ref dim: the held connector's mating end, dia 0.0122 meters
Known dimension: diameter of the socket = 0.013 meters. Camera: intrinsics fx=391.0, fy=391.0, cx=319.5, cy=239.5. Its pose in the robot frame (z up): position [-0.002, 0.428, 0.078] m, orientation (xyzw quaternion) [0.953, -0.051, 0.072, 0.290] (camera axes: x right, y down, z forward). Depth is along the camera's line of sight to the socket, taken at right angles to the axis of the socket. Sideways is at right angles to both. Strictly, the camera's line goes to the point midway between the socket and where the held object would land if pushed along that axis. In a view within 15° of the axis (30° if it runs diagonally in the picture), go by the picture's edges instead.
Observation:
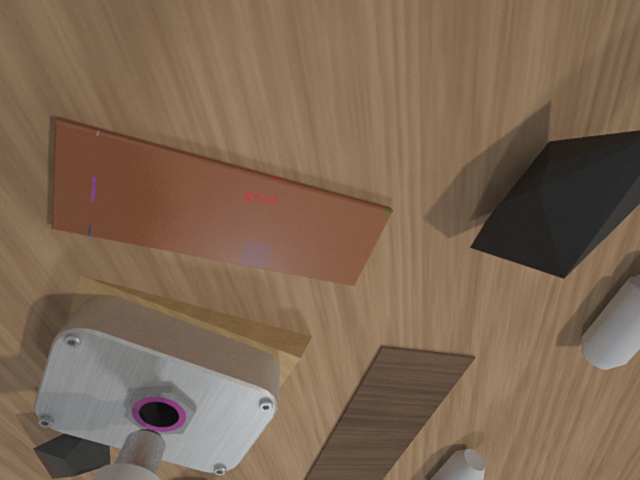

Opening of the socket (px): [159, 414]
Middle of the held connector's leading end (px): [148, 437]
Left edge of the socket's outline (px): [139, 409]
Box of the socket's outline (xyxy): [138, 401, 179, 427]
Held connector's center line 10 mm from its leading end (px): [135, 469]
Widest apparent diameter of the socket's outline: 41 px
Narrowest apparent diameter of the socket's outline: 25 px
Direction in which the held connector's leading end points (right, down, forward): [0.01, -0.49, 0.87]
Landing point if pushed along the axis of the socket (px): [155, 419]
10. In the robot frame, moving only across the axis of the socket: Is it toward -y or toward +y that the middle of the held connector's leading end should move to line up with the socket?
+y
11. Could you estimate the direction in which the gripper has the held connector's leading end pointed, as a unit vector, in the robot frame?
[0.17, -0.09, -0.98]
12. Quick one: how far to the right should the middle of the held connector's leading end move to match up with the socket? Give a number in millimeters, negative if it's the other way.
0.6
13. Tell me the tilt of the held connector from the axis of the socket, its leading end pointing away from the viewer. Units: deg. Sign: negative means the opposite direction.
-1
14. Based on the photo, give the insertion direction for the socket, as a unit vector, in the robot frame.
[0.14, -0.09, -0.99]
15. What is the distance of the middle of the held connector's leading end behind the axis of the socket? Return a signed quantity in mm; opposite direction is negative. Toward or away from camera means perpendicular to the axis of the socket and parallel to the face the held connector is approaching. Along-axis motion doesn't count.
3.1
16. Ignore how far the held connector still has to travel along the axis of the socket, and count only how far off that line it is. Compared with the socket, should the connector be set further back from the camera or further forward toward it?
Further forward
